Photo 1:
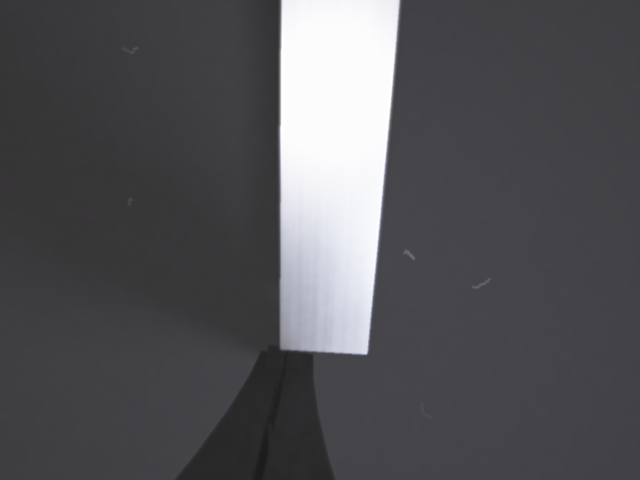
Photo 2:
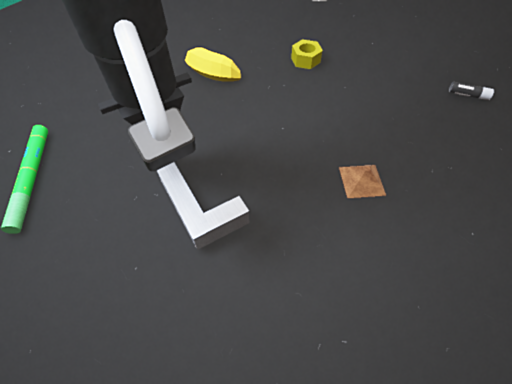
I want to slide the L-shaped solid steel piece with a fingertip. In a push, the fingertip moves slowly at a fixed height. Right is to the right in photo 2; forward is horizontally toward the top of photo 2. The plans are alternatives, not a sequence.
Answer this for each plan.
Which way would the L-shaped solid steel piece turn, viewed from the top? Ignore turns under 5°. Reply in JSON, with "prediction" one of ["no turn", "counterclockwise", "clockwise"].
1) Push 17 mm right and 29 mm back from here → {"prediction": "no turn"}
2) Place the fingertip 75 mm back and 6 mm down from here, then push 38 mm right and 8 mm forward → {"prediction": "no turn"}
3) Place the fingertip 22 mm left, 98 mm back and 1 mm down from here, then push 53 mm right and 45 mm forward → {"prediction": "clockwise"}
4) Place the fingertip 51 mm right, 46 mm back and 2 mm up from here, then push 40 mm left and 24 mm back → {"prediction": "counterclockwise"}
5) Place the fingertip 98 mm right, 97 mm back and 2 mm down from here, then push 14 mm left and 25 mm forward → {"prediction": "counterclockwise"}
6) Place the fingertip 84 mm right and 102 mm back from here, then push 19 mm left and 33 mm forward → {"prediction": "counterclockwise"}
